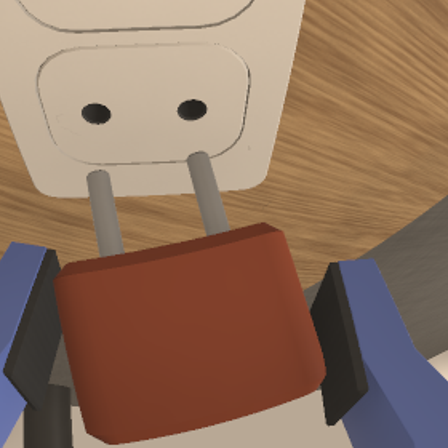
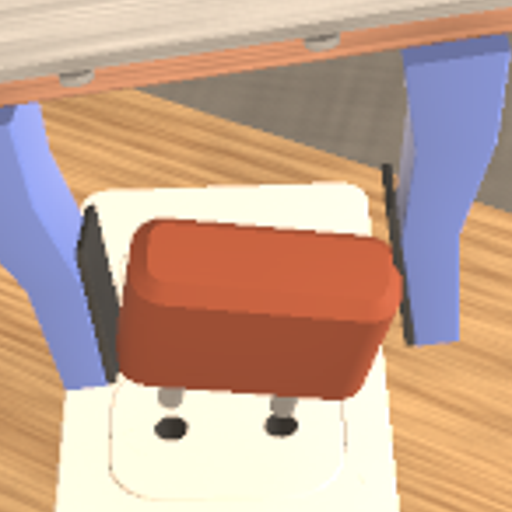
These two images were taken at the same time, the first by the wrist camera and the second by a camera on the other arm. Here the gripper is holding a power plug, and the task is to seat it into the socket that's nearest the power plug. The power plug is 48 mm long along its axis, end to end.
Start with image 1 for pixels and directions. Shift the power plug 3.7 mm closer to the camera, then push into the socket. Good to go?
No. Tilt the power plug's tail end 10° left and 17° closer to the camera, pivoting on its tip. Then make that move, and push it straight in.

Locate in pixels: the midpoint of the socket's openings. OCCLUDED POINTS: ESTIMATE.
(144, 112)

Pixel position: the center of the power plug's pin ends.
(147, 164)

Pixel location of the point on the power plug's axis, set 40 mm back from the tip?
(200, 378)

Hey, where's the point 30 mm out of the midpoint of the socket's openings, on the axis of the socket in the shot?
(147, 251)

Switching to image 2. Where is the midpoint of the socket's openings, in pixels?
(226, 426)

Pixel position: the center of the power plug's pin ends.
(225, 403)

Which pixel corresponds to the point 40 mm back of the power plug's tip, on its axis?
(261, 286)

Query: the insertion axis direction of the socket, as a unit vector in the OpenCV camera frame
[0.04, 0.73, 0.69]

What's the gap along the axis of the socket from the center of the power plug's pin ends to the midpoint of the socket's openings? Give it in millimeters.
10.1 mm

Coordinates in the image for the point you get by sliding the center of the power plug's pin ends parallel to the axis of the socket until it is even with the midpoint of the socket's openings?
(228, 442)

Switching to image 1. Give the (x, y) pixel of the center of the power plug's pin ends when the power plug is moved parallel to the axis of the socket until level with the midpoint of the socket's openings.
(146, 125)

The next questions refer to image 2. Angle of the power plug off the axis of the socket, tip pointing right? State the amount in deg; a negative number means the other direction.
-9

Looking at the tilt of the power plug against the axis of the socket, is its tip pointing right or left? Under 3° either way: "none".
left
